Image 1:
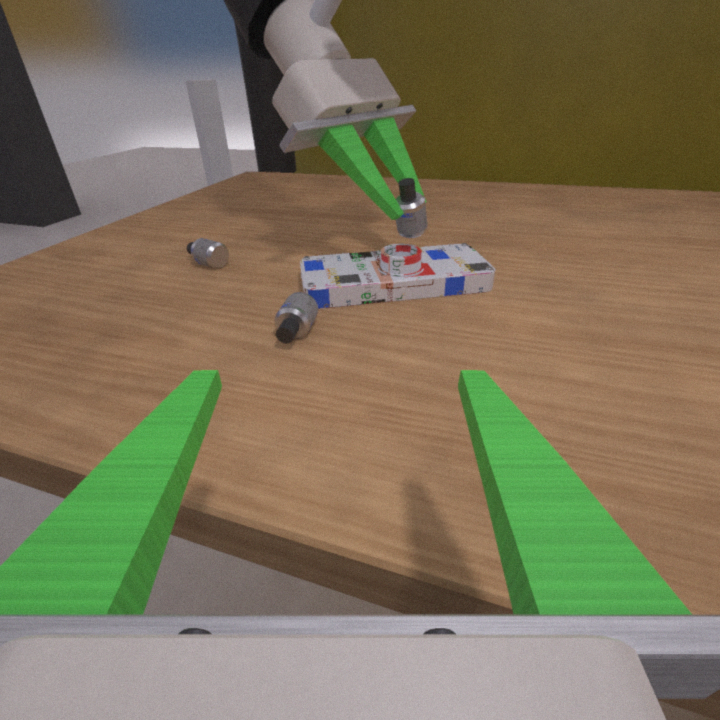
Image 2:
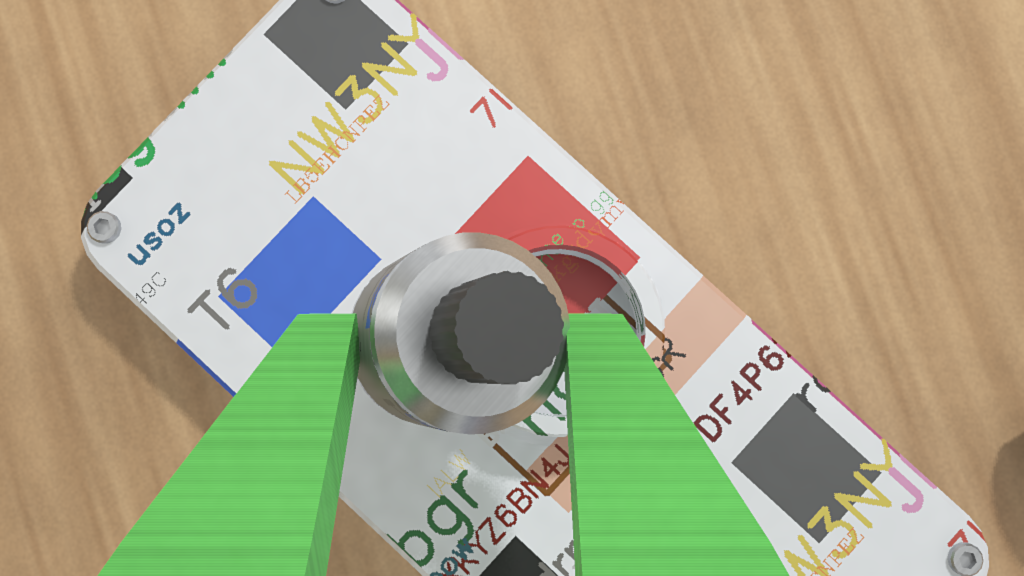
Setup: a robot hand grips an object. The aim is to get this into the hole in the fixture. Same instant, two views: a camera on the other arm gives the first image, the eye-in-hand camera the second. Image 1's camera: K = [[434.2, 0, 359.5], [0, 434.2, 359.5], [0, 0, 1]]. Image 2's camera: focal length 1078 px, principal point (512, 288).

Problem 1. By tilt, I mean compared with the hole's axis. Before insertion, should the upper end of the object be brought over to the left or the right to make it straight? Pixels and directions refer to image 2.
left
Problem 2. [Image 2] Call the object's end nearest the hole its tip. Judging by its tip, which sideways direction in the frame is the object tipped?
Left
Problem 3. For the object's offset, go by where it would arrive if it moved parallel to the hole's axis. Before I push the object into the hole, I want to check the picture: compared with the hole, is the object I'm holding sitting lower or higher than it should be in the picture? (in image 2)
lower
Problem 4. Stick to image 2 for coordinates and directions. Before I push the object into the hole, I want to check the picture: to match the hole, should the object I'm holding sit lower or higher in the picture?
higher
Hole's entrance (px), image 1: (401, 250)
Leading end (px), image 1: (412, 231)
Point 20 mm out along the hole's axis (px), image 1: (401, 222)
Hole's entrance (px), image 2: (559, 330)
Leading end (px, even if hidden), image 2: (429, 339)
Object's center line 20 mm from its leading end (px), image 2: (466, 333)
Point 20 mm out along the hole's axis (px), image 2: (566, 323)
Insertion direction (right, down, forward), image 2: [0.00, 0.08, 1.00]
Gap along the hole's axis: 0.91 cm
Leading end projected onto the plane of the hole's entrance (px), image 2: (434, 341)
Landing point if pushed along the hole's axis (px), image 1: (412, 243)
